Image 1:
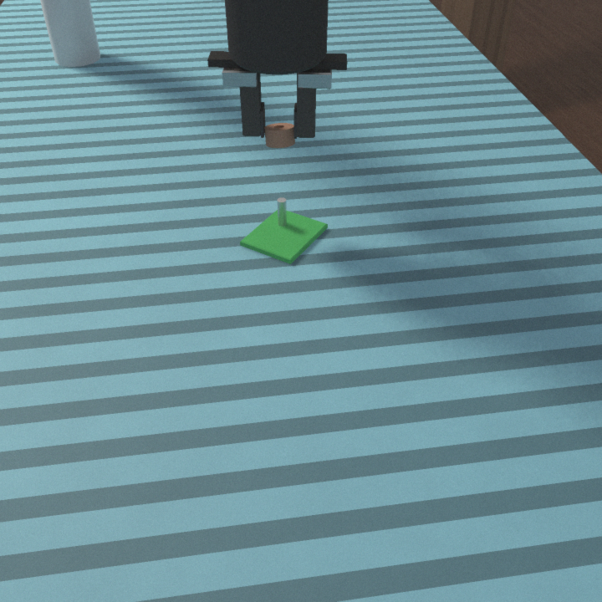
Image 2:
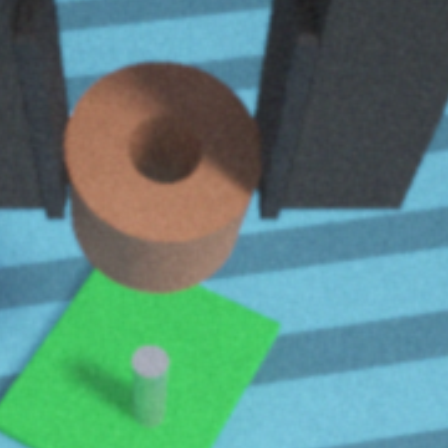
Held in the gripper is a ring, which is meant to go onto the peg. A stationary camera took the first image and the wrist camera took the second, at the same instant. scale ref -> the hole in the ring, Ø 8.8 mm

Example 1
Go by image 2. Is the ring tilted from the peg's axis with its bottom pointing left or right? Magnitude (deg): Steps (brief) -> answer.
Bottom at (155, 214)
10 mm back along its center line: (162, 168)
If it were straight, that would be at (156, 154)
The difference has a component of 5.5 px right
At about 8.22 px/mm, that's 5.5 / 8.22 = 0.7 mm
Its top leans asin(0.7 / 10) = 4° that way, so its bottom points left
Final answer: Left, 4°
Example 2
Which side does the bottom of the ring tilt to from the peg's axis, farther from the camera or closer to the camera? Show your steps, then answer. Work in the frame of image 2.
If it were straight, the ring would be seen about 42° from end-on
It's seen about 31° from end-on
Its top leans 42 - 31 = 11° closer to the camera, so its bottom points farther from the camera
Final answer: Farther
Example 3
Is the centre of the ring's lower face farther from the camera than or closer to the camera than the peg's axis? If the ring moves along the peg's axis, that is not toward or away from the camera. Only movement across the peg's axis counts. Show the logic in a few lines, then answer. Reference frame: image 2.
Image 2: bottom at (155, 214), peg at (150, 361)
Image 1: bottom at (280, 144), peg at (281, 200)
Let g be the gap along the axis, d the offset away from image 2's camera, and s the offset to the right in image 2
s ≈ 0.1 mm
In image 2 it looks 19.5 mm out along the axis: 0.51 g + 0.86 d = 19.5
In image 1 it looks 43.4 mm out along the axis: 0.85 g - 0.53 d + 0.06 s = 43.4
Solving: g = 47.6 mm, d = -5.5 mm
Final answer: Closer
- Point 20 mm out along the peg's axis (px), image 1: (281, 178)
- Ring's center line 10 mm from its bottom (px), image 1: (279, 131)
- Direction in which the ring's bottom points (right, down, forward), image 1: [0.06, 0.87, 0.49]
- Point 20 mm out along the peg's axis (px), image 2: (152, 301)
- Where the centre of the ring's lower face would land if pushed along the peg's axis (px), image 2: (150, 386)
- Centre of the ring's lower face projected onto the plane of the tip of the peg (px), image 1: (282, 196)
